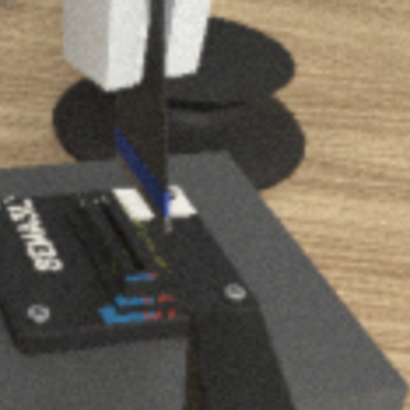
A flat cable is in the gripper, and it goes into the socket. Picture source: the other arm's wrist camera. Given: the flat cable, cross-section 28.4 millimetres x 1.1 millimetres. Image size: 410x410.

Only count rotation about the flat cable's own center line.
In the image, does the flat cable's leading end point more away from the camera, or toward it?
Away
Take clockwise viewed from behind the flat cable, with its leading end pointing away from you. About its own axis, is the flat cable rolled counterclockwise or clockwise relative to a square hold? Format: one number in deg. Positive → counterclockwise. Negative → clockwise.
-14.1
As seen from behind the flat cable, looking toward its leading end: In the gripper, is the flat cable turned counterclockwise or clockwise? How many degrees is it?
Clockwise, 14.1°
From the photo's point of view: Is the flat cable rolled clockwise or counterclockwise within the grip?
Clockwise
